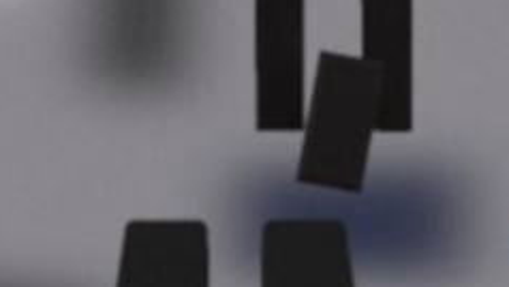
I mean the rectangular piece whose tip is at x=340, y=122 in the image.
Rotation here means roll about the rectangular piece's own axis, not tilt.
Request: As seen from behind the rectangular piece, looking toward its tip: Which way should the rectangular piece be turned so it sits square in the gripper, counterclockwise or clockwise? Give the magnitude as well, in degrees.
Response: Clockwise, 10.6°
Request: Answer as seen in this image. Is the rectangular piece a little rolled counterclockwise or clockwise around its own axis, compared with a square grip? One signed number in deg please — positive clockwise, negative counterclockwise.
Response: 10.6
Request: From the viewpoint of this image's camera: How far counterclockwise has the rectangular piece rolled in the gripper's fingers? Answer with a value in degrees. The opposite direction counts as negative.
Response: -10.6
